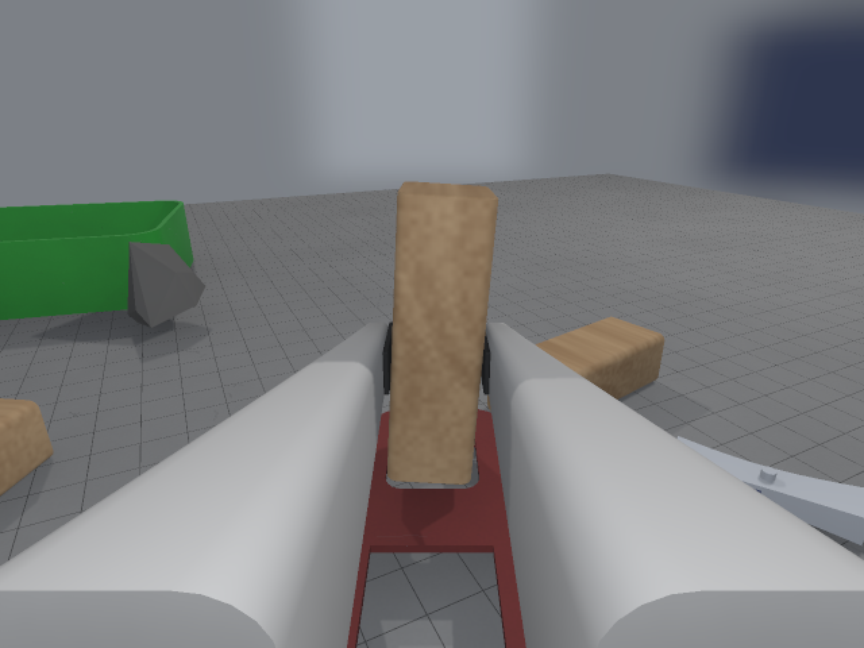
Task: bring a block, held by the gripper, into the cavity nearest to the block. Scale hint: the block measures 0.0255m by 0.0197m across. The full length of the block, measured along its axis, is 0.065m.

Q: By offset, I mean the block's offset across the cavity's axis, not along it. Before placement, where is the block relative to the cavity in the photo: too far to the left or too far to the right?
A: It's too far to the left.
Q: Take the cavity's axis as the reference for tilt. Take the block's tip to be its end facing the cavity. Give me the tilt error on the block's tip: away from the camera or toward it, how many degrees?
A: Toward the camera, 3°
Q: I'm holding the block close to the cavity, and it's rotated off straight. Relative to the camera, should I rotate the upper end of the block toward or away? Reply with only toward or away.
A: toward
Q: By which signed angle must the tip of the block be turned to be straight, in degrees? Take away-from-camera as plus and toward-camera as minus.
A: +3°
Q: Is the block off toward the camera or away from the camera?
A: toward the camera
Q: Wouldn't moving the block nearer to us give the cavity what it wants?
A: No
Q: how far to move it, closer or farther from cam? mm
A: farther, 7 mm
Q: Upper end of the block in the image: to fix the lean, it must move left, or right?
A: left
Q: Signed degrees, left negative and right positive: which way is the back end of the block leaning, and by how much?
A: +4°
